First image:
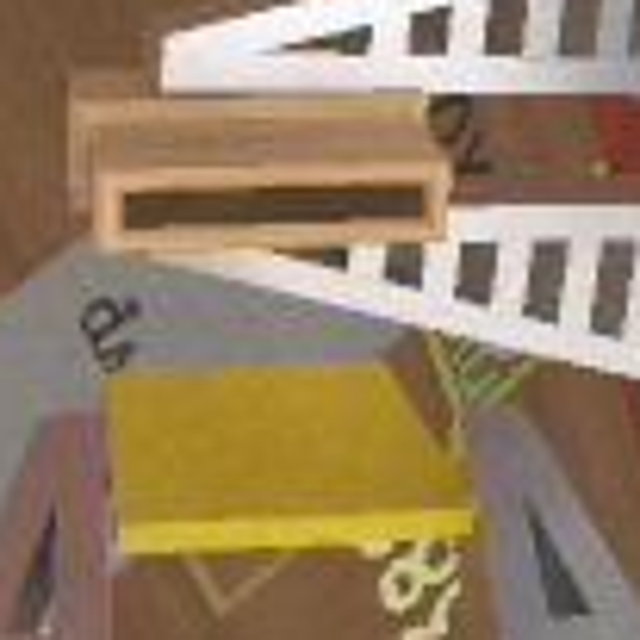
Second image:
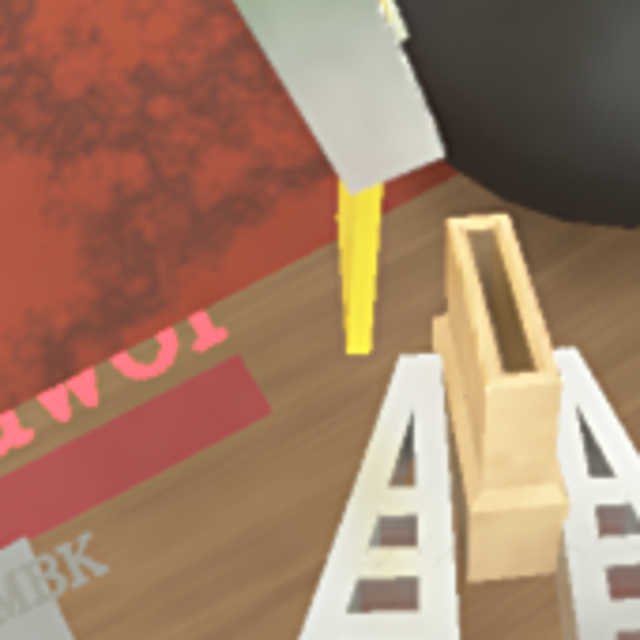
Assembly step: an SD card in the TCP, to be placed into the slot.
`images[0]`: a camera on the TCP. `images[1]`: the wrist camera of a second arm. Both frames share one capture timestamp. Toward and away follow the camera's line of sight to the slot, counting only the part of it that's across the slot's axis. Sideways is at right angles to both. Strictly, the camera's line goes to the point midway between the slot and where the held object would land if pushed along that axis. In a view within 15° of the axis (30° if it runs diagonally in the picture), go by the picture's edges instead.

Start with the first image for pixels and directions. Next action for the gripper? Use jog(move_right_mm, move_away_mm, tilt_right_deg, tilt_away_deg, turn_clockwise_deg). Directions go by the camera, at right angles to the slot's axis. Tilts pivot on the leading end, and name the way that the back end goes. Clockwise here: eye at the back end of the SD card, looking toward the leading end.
jog(7.3, -13.0, -2, 6, 0)
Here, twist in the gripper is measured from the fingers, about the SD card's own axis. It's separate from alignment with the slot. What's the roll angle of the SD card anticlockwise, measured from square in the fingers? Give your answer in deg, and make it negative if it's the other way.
0
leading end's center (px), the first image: (242, 378)
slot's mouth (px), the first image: (275, 208)
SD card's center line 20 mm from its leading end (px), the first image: (275, 466)
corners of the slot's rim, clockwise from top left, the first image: (120, 194), (428, 184), (426, 222), (120, 232)
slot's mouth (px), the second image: (498, 289)
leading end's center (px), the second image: (352, 281)
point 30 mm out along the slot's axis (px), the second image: (502, 8)
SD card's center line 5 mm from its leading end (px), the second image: (354, 239)
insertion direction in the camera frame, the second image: [0.05, 0.88, 0.47]
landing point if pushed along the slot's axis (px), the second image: (352, 286)
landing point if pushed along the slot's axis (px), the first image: (241, 375)
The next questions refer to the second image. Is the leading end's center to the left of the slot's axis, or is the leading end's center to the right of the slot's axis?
left
